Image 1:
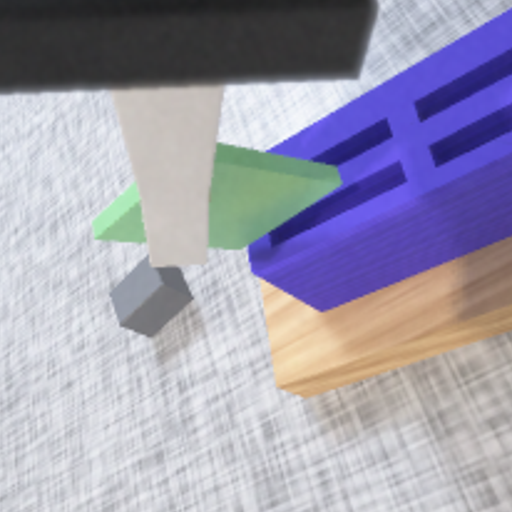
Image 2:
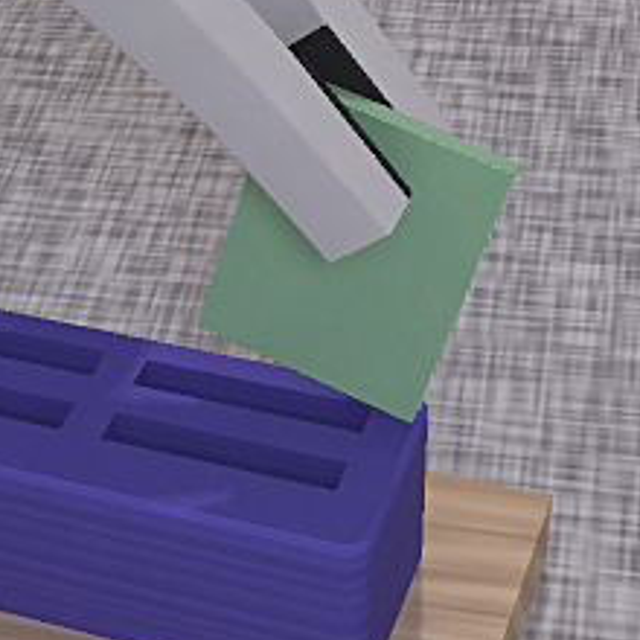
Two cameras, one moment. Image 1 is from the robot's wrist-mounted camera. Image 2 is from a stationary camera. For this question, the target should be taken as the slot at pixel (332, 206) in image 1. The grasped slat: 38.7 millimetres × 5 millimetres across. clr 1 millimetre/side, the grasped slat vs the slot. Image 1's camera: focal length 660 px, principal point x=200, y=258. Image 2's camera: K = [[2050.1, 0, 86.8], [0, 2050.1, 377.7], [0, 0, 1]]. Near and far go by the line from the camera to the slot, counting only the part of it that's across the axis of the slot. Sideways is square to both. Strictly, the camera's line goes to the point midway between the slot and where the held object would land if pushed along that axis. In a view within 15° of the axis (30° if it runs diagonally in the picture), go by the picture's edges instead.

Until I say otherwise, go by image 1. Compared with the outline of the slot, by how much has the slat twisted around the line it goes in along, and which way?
Clockwise, 2°.

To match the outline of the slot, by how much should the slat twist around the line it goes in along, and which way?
Anticlockwise, 2°.

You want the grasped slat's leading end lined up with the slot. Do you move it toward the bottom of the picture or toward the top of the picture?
up

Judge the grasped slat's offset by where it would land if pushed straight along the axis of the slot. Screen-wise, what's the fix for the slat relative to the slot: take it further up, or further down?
Take it further up on the screen.

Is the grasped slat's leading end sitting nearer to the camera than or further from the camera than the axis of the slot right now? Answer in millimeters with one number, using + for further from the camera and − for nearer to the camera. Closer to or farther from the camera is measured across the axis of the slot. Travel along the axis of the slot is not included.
+5

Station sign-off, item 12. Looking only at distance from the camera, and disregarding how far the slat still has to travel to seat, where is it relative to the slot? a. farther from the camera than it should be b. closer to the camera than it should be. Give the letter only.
a
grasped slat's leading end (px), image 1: x=285, y=211
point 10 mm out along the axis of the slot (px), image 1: x=312, y=190
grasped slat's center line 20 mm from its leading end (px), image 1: x=228, y=204
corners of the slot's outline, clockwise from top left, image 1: x=267, y=227, x=400, y=159, x=407, y=181, x=271, y=248
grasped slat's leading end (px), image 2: x=307, y=368
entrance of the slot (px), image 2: x=251, y=395
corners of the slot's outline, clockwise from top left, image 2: x=146, y=359, x=374, y=406, x=362, y=433, x=132, y=384
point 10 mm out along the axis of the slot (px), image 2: x=250, y=350
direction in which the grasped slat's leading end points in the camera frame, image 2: [-0.24, 0.80, 0.55]
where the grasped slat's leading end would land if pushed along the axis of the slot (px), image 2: x=307, y=404
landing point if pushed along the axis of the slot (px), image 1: x=301, y=223
